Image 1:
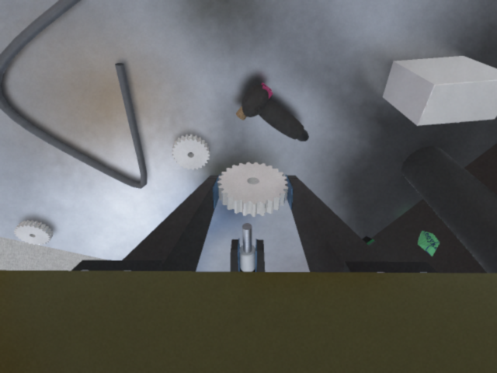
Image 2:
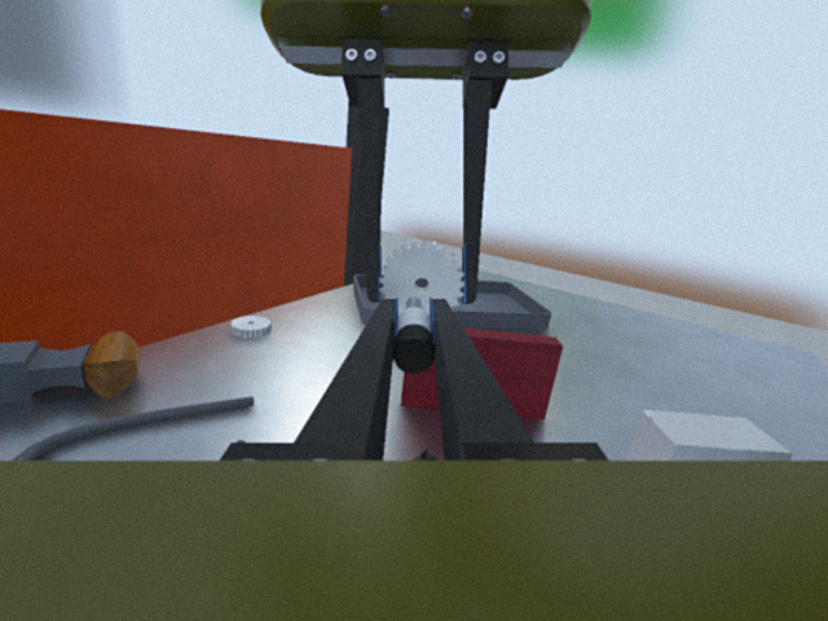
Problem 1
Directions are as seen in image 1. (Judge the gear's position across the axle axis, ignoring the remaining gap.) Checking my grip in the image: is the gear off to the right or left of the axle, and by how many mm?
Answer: Right, 3.4 mm
